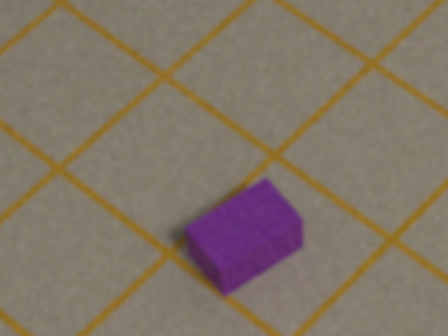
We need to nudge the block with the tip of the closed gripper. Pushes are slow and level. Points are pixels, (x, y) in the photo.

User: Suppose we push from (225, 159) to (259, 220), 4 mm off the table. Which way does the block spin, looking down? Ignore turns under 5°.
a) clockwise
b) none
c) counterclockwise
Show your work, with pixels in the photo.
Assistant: In the photo, it goes mostly down.
The center of mass is at (245, 237). Projected to the push's height, it's at (245, 244).
The push's line passes right of the center of mass.
Pushing down, right of the center of mass, turns it clockwise.
Answer: a
